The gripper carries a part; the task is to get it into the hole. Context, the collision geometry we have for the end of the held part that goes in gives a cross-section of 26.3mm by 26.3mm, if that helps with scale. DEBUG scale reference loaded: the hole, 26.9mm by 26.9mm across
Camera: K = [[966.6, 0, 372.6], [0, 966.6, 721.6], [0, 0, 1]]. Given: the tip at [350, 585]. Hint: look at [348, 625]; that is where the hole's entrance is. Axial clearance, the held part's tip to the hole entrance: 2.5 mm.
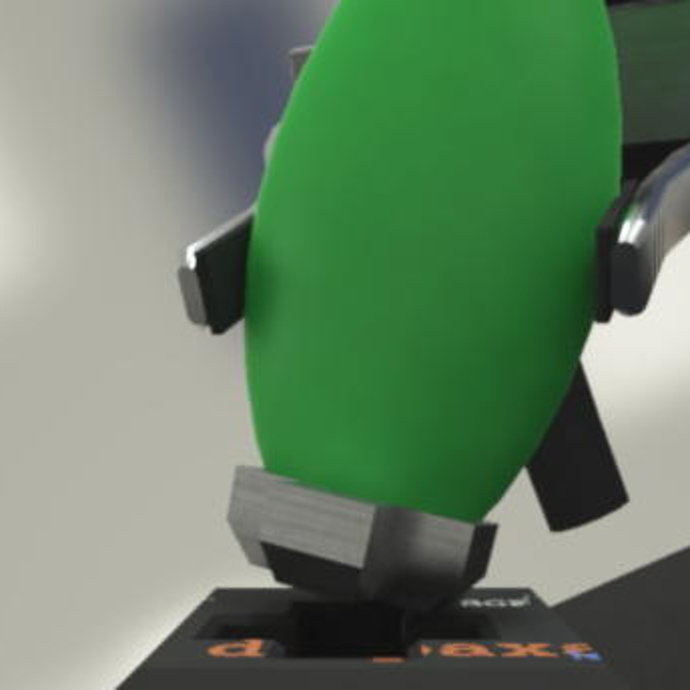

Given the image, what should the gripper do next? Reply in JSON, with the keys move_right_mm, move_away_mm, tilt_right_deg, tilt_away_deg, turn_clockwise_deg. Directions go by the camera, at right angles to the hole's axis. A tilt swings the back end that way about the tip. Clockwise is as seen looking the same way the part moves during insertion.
{"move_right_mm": -0.2, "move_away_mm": -9.8, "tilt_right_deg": -12, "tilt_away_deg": 1, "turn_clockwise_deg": -20}

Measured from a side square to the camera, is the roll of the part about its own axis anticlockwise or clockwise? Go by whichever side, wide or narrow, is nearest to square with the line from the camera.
clockwise
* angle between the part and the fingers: 63.4 degrees
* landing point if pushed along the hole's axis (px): [350, 608]
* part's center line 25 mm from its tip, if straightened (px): [348, 338]
